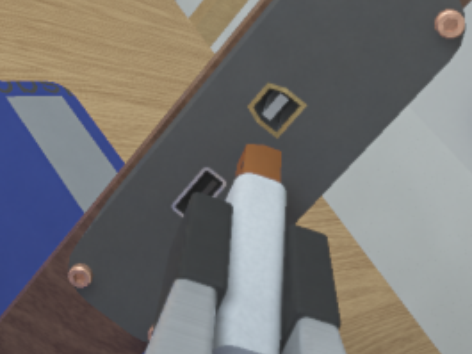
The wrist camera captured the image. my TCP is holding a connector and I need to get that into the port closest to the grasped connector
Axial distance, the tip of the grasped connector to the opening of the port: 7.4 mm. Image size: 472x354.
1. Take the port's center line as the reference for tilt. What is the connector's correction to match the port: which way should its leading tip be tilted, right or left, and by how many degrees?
Right, 6 degrees
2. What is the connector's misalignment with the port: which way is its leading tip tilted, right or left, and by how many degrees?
Left, 6 degrees
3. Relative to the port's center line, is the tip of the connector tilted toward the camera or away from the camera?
toward
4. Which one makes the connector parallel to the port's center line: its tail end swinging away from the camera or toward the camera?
toward
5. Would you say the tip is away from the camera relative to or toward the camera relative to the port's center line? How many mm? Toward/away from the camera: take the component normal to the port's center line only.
away, 9 mm
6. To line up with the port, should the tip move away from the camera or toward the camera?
toward
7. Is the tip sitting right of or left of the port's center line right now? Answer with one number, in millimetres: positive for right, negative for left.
0
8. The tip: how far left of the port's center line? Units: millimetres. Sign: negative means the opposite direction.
0
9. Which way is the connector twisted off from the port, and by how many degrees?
Counterclockwise, 16°
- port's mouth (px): [274, 108]
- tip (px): [258, 159]
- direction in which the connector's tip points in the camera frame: [0.05, -0.45, 0.89]
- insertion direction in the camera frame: [0.11, -0.24, 0.96]
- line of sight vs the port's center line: 22°
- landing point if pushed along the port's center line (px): [262, 144]
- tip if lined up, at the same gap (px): [271, 121]
